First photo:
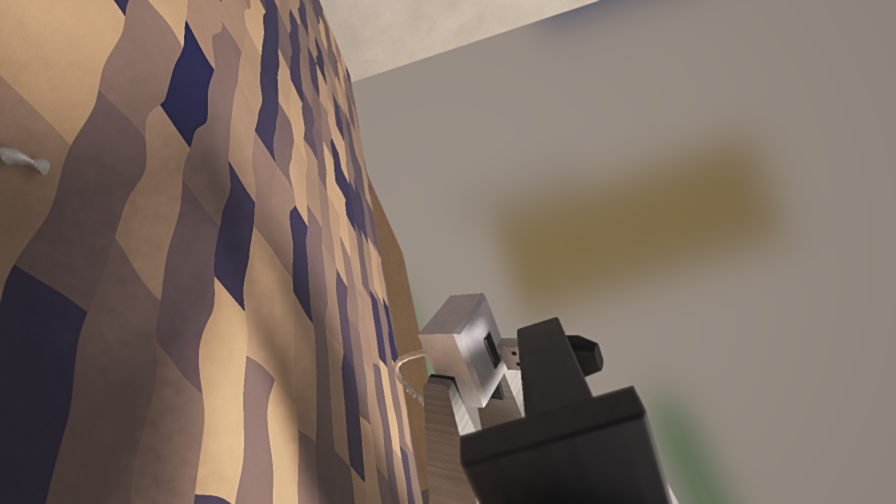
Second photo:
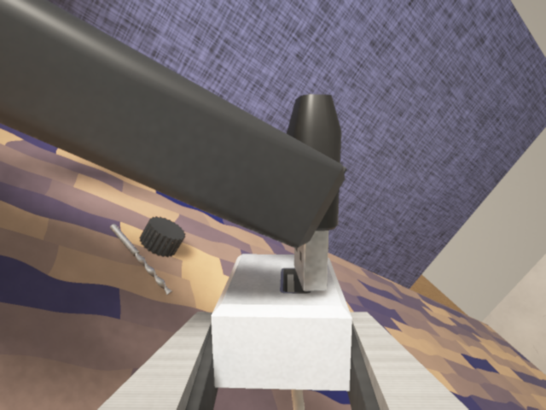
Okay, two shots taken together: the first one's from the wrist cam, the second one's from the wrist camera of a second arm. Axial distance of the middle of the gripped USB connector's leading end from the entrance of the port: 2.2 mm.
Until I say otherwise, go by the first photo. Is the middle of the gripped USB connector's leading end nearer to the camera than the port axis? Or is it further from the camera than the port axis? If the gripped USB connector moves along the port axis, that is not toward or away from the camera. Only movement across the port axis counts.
Further
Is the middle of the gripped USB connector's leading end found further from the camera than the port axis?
Yes
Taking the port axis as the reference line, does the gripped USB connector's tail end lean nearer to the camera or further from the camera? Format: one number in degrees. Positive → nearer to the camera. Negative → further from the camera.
-2
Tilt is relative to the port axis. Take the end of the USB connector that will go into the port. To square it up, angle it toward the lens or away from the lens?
Away from the lens
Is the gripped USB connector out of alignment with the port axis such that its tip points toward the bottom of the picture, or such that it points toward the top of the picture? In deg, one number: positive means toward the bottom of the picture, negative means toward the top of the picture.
-2
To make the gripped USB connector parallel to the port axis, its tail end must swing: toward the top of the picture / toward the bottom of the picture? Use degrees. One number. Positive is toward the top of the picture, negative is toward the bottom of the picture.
2
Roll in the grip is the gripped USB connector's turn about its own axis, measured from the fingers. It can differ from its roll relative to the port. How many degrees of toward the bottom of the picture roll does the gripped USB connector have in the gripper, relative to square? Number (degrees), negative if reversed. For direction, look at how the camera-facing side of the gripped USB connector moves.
7
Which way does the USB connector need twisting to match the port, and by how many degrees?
Clockwise, 7°
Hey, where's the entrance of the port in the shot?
(492, 349)
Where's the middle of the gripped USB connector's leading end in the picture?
(504, 354)
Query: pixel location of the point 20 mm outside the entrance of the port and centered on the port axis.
(543, 349)
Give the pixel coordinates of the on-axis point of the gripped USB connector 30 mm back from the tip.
(584, 356)
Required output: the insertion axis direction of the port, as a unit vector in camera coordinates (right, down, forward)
[-0.82, 0.11, 0.56]
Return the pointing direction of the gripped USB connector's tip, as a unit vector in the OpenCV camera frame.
[-0.84, 0.07, 0.54]
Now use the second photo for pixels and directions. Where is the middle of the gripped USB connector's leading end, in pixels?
(309, 277)
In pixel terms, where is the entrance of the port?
(294, 279)
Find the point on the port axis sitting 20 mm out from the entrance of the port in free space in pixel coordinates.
(295, 188)
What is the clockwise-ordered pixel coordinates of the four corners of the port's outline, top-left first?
(283, 268), (305, 268), (308, 292), (282, 292)
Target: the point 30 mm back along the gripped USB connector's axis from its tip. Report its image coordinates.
(312, 125)
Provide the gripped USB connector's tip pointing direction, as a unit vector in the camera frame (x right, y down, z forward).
[0.01, 0.98, 0.22]
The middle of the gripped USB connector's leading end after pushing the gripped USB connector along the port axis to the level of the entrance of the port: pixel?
(308, 287)
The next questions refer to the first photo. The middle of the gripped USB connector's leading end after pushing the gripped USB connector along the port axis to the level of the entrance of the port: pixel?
(498, 354)
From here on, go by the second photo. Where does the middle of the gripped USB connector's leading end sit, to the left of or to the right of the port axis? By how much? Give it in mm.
Right, 3 mm
